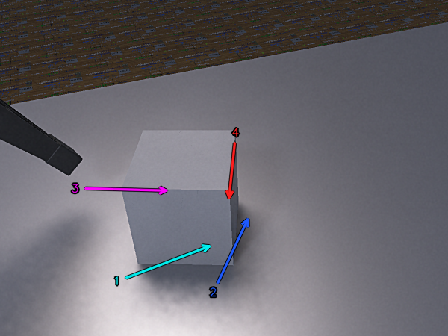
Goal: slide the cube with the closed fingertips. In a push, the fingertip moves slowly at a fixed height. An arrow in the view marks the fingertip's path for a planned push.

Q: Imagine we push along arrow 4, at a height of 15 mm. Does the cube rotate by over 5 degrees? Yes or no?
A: Yes
